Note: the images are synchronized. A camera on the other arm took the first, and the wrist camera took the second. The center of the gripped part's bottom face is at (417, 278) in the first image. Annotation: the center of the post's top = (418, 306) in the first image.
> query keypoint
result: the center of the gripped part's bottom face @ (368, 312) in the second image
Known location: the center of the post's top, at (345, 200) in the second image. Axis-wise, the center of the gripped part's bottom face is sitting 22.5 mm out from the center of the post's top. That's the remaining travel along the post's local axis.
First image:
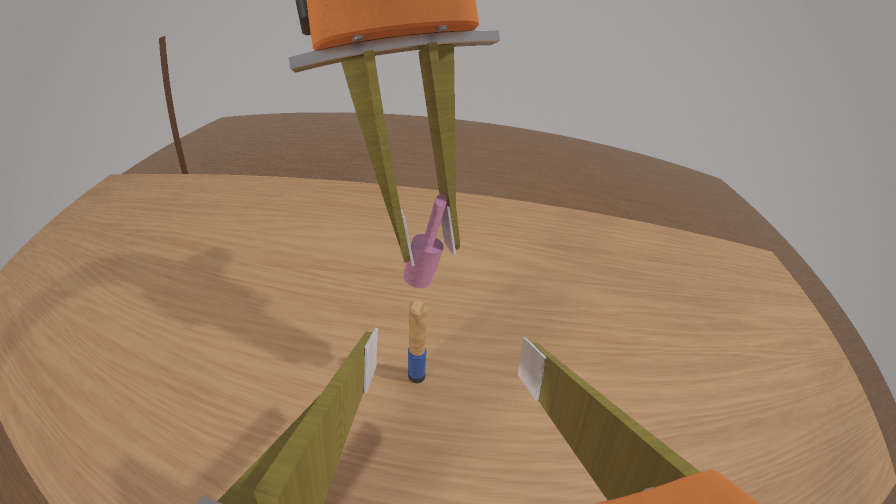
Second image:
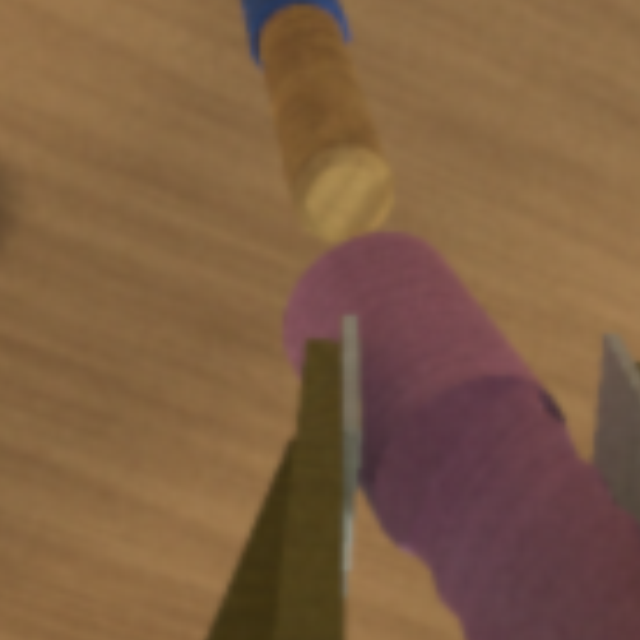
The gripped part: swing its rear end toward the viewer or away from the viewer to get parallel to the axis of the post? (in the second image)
toward
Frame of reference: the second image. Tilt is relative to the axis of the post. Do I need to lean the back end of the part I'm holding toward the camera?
Yes.
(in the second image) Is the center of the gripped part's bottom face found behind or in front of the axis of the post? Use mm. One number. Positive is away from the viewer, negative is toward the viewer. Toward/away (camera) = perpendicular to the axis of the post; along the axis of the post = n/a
0
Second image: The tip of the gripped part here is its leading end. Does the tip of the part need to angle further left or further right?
Further right
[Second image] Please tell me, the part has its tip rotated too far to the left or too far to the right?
Too far to the left.
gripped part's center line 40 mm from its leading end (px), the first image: (436, 215)
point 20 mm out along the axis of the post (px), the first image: (418, 281)
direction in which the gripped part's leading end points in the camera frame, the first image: [-0.28, 0.79, 0.54]
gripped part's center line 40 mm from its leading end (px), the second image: (567, 611)
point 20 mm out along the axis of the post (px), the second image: (372, 299)
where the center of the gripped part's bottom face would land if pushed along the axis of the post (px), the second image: (338, 198)
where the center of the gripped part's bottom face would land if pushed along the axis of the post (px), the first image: (416, 306)
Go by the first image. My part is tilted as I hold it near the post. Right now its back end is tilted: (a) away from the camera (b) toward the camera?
a
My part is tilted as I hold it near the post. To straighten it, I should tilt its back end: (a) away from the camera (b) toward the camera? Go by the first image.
b
